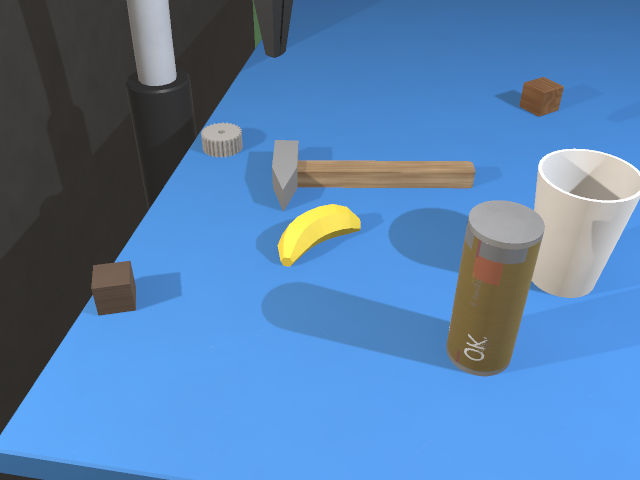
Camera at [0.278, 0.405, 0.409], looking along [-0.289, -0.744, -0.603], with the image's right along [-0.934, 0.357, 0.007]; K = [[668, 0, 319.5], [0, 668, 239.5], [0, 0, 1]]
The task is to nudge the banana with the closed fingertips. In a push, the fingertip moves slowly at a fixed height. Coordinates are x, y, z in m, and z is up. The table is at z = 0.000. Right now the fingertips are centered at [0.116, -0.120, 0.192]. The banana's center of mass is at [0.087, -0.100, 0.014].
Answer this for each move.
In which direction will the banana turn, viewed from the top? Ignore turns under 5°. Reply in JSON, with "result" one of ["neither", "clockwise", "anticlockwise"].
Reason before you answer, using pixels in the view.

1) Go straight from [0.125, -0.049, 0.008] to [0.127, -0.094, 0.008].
Center of mass: [316, 229]
Path: [296, 273] to [280, 246]
Looking along the push, its line passes 0.040 m left of the center of mass.
Pushing on the left turns it clockwise.
Answer: {"result": "clockwise"}
